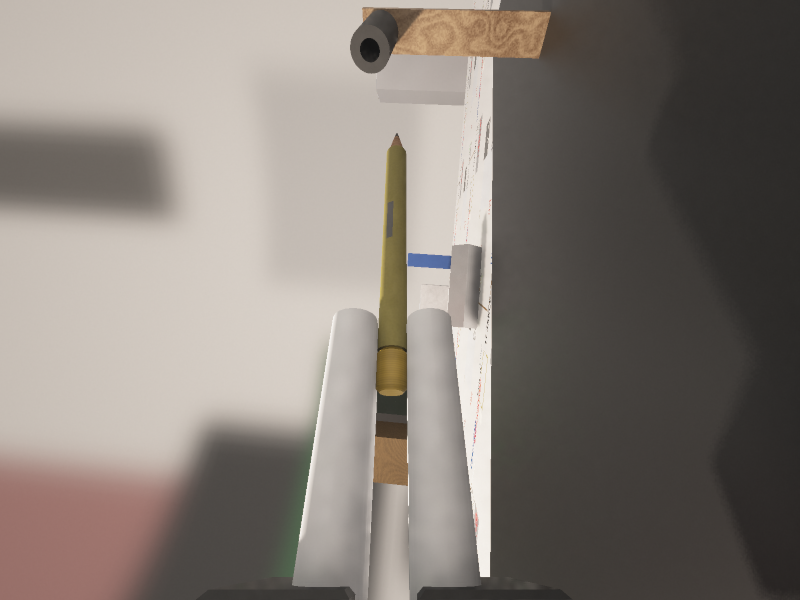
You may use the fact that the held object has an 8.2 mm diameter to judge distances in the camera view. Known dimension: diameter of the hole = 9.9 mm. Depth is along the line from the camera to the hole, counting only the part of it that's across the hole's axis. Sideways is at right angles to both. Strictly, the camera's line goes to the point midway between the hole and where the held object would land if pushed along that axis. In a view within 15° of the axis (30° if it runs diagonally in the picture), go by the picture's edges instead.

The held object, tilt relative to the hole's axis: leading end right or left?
Left

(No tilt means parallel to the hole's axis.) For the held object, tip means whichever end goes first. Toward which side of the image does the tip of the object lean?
Left

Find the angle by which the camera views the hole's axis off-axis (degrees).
15°

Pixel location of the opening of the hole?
(369, 50)

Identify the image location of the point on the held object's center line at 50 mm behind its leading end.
(395, 214)

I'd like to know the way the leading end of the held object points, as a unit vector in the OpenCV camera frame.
[0.01, -0.84, 0.54]

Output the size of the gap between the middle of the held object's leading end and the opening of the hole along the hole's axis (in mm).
46.6 mm

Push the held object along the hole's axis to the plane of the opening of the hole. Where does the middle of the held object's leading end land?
(405, 97)

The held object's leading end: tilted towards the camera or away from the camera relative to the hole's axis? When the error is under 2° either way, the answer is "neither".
Towards

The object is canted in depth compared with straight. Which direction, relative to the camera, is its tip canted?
Toward the camera

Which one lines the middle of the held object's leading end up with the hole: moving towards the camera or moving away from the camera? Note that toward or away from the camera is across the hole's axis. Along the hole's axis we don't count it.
Towards

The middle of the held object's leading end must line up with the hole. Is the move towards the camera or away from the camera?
Towards

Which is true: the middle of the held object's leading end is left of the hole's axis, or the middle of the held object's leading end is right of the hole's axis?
Right

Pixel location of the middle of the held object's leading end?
(396, 133)
